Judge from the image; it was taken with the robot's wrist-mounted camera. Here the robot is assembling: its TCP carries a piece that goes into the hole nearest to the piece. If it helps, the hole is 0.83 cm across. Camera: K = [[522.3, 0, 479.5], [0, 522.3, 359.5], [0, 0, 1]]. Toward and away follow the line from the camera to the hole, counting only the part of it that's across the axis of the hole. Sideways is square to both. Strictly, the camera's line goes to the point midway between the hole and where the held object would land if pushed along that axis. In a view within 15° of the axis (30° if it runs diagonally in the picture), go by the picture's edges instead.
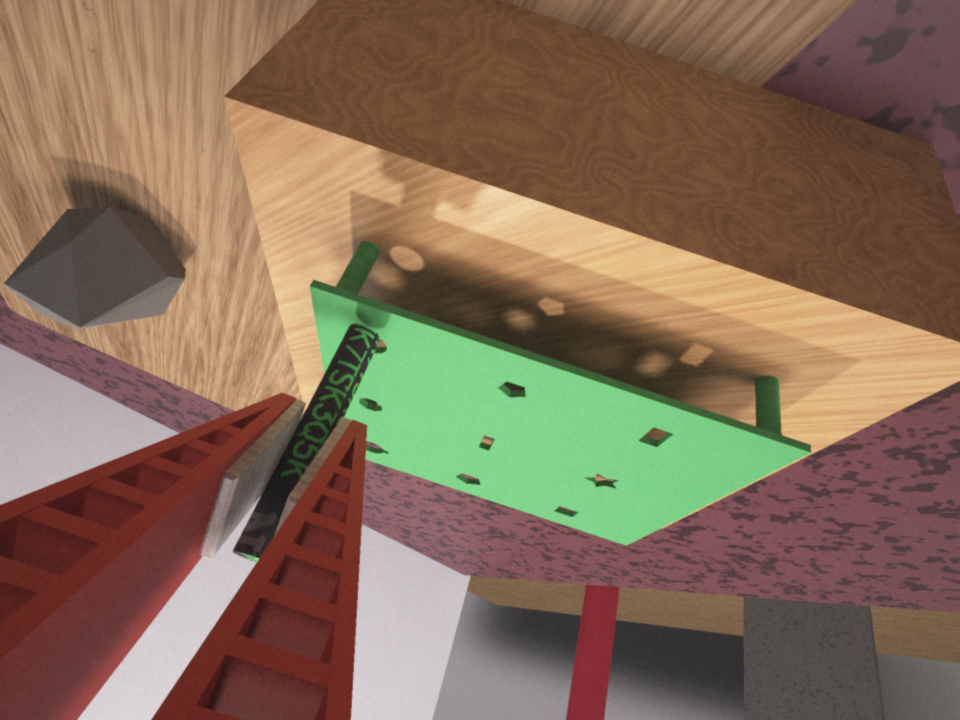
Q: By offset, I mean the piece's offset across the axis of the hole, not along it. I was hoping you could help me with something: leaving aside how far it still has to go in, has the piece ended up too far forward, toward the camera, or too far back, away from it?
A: forward
